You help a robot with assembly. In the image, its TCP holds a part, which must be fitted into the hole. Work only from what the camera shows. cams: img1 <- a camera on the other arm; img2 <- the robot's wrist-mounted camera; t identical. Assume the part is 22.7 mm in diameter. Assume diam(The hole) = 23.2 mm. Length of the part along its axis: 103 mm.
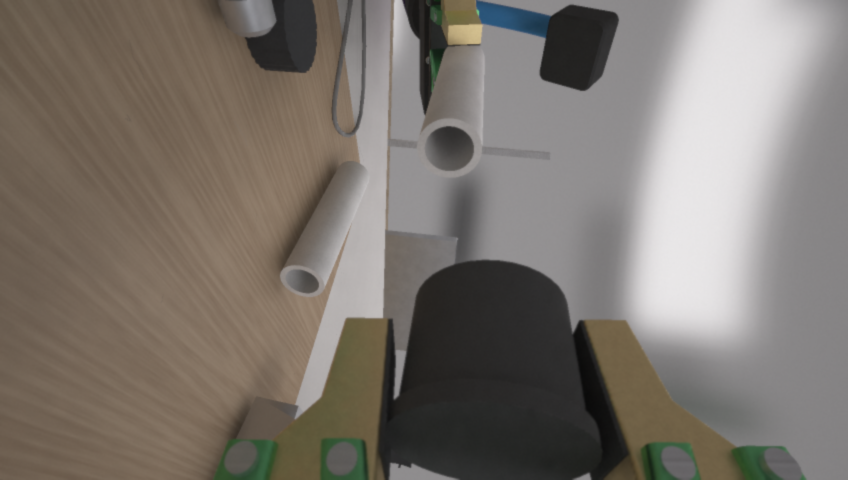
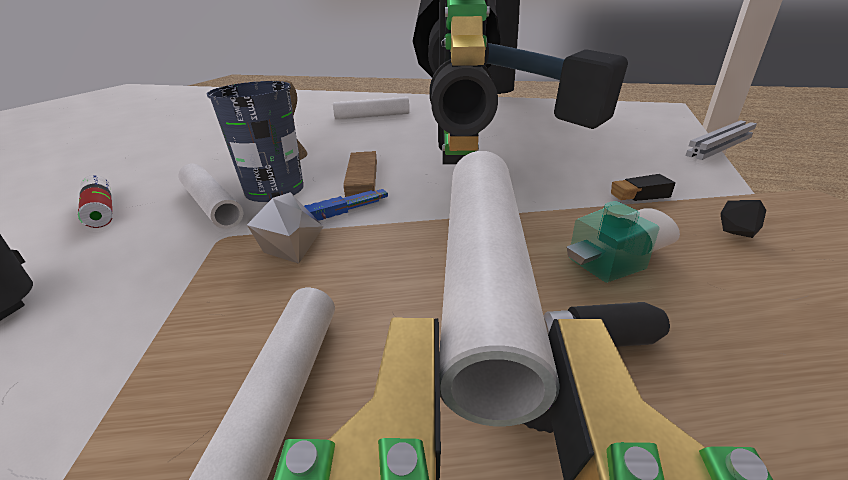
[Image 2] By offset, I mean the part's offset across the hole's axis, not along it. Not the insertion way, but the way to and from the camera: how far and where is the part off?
14.9 mm too far from the camera

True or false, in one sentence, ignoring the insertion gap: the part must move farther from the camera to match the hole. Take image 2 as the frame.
False, it must not move farther from the camera.

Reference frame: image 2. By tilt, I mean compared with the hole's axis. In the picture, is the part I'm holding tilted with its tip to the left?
No

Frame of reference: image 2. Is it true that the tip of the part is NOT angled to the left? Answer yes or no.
yes

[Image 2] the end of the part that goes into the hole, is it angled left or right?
right
